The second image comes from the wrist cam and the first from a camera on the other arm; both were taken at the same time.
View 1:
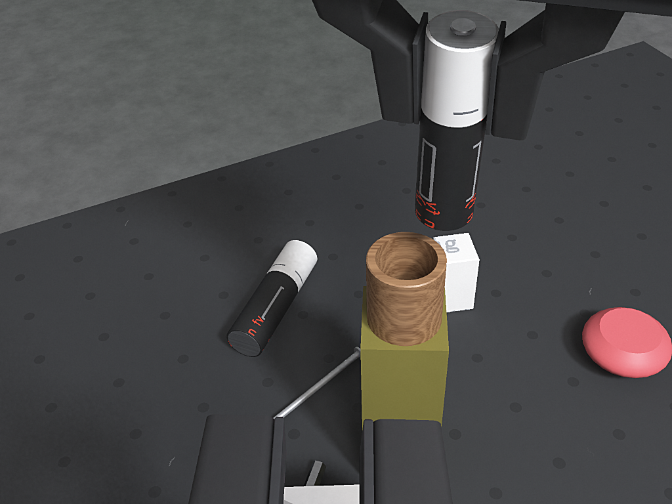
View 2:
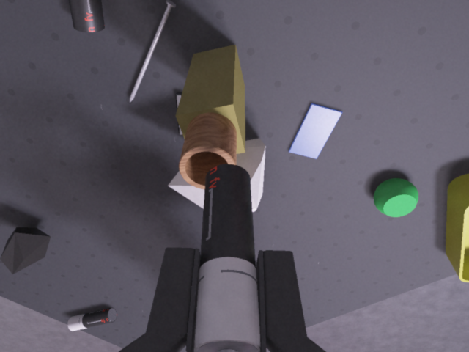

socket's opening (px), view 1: [406, 257]
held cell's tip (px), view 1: [443, 210]
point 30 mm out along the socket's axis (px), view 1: [409, 184]
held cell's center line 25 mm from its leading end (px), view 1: [450, 150]
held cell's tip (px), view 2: [227, 179]
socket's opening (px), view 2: [207, 169]
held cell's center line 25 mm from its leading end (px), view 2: [227, 230]
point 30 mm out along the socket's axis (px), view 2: [201, 218]
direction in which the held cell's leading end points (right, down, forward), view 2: [-0.01, -0.72, 0.70]
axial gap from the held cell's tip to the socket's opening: 15.7 mm
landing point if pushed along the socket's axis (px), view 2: [229, 156]
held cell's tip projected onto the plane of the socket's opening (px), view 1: [441, 247]
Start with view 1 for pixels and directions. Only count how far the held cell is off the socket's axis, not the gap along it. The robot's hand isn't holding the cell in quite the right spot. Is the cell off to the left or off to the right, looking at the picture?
It's off to the right.
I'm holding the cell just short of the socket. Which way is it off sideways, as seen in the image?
Right.
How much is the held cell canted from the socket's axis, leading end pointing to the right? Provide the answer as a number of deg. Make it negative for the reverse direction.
-1
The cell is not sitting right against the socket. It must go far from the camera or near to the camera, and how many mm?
Near to the camera, by 6.0 mm.
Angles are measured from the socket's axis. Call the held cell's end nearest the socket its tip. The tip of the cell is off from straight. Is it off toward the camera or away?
away
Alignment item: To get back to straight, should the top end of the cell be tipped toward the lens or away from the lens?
The top end should be tipped 6° away from the lens.
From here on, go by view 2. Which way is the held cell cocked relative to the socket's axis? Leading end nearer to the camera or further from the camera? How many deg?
5° nearer
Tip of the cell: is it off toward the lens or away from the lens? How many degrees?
Toward the lens, 5°
